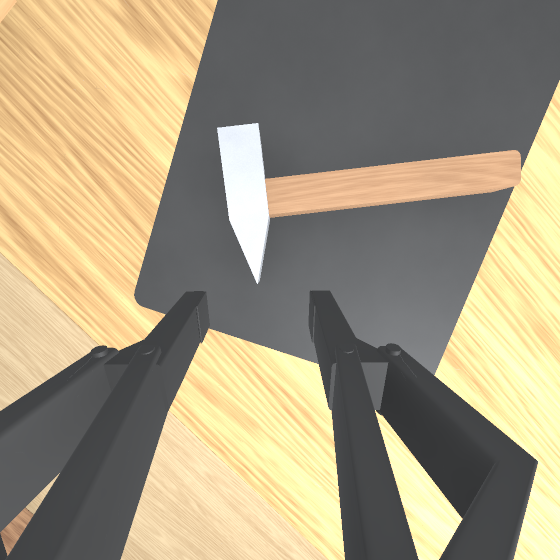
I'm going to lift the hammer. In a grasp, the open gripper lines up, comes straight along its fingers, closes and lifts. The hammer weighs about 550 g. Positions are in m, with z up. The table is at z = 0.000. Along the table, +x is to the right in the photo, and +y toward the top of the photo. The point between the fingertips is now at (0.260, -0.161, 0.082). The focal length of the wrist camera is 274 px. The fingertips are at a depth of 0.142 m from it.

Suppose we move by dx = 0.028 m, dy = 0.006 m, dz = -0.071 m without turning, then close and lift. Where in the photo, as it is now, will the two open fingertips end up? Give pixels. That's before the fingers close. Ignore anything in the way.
(268, 281) and (335, 280)

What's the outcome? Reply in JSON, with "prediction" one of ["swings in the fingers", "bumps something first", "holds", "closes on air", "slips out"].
{"prediction": "bumps something first"}

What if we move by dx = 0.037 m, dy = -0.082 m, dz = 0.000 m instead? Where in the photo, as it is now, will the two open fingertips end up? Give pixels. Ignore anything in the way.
(279, 454) and (373, 453)

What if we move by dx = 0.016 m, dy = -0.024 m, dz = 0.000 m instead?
(240, 353) and (339, 352)
